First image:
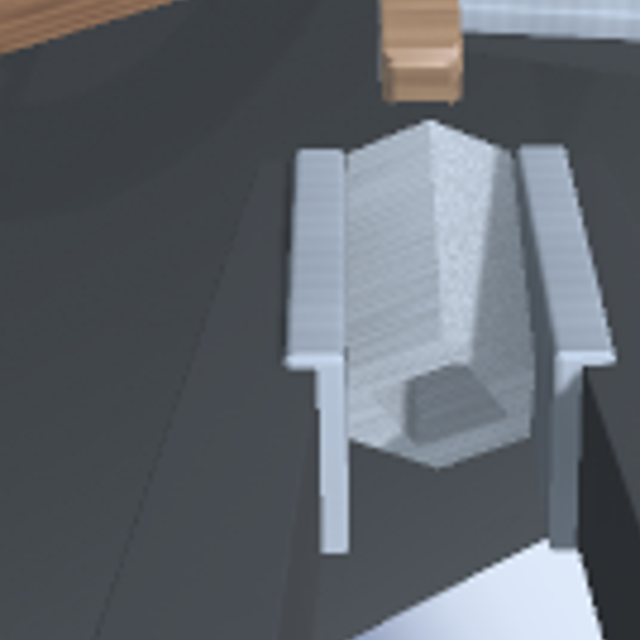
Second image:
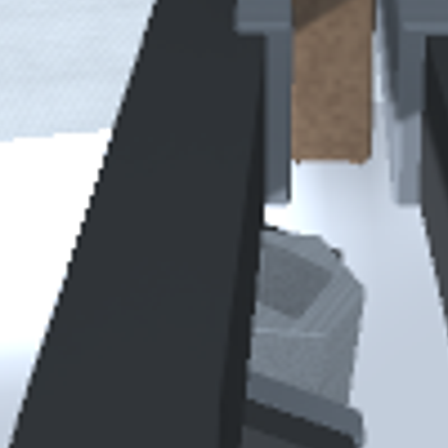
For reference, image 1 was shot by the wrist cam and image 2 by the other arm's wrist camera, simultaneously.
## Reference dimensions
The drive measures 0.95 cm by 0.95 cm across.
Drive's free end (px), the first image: [422, 84]
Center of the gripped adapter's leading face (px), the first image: [427, 185]
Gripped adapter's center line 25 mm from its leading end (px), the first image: [438, 380]
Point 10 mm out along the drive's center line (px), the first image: [425, 153]
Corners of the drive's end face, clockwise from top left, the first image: [388, 63], [456, 61], [454, 105], [388, 106]
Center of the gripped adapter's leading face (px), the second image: [280, 278]
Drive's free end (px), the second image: [328, 145]
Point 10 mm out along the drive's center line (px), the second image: [327, 220]
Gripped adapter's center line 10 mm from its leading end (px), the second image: [271, 349]
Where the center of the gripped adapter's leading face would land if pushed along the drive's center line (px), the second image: [281, 144]
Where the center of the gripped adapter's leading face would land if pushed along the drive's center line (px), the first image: [420, 54]
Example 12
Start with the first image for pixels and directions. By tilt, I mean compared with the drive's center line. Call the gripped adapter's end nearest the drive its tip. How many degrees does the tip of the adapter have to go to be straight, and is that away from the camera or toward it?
6°, toward the camera
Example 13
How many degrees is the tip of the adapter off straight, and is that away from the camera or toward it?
6°, away from the camera
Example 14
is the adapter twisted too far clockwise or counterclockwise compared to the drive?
counterclockwise
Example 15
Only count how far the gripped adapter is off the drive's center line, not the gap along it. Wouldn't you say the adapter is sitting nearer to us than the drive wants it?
Yes
